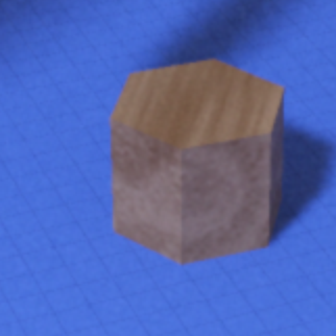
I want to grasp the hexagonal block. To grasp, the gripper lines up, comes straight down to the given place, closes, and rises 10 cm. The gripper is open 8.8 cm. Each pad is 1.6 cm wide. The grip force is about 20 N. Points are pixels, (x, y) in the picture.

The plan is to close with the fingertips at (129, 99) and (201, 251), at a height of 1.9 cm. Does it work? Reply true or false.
true
